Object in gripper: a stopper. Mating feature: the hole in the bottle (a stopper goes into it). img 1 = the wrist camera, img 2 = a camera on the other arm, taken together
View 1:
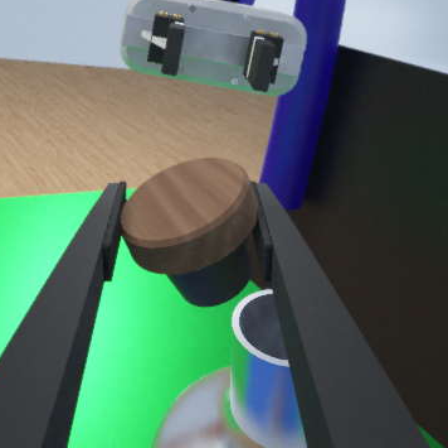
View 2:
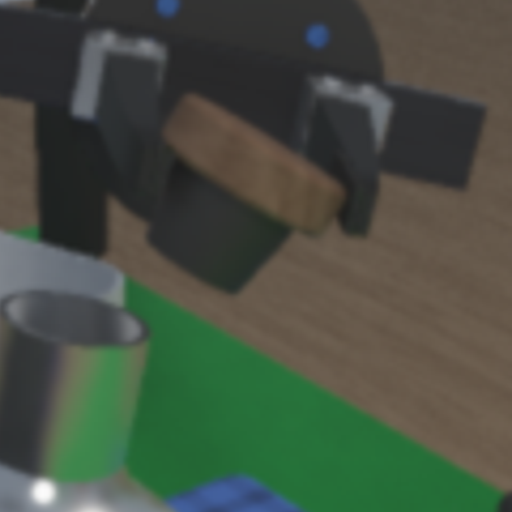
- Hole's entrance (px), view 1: (285, 324)
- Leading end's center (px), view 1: (215, 276)
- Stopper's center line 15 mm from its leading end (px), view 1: (194, 227)
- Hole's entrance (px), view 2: (74, 318)
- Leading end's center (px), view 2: (191, 265)
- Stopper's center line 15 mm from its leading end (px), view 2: (238, 189)
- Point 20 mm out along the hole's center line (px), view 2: (95, 205)
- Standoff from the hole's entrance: 13.1 mm
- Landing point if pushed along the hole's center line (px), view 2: (175, 338)
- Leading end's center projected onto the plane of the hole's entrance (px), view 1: (214, 322)
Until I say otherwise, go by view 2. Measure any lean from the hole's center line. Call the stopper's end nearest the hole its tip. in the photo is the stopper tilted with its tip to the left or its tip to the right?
left
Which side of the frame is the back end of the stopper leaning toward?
Right
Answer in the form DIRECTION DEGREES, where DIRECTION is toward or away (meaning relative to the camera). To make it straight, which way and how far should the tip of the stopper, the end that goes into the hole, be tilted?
away 5.7
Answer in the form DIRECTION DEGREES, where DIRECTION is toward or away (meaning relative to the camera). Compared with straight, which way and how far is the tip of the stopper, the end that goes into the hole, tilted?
toward 5.7
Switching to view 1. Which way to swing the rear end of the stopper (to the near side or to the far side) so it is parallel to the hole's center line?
Far side
